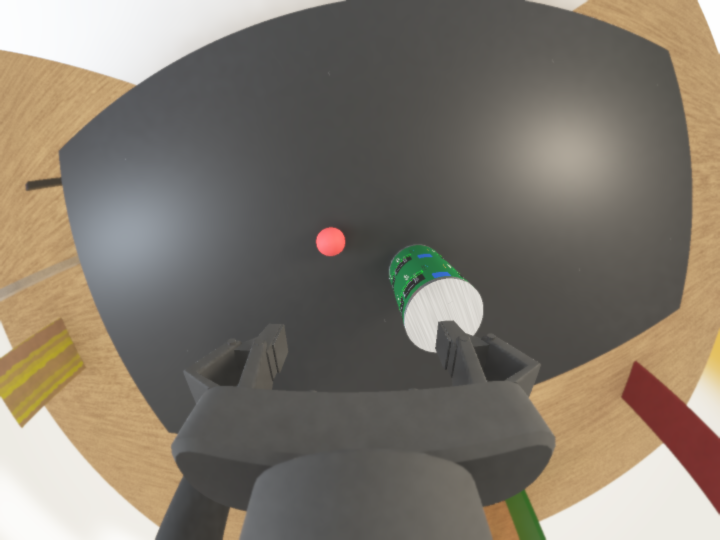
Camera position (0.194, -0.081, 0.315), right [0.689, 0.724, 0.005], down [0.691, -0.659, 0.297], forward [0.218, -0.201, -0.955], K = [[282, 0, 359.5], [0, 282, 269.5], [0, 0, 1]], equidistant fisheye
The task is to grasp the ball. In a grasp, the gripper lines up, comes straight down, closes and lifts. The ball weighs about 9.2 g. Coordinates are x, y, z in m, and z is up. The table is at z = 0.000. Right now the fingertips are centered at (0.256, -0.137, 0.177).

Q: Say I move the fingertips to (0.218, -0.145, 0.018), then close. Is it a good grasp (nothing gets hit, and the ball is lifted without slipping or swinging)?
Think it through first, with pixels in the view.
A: Open fingertips: (291, 243) and (370, 241)
Their height above the table: 0.018 m
Way in: clear.
The fingers overlap it by 0.013 m from their tips.
Width at the pads: 0.030 m
Once gripped, the pads press on it about 10° from head-on.
Weight: about 9.2 g
Center of mass: (330, 241), 0.000 m horizontally from the middle of where it's gripped
The pads can hold that.
Answer: Yes.
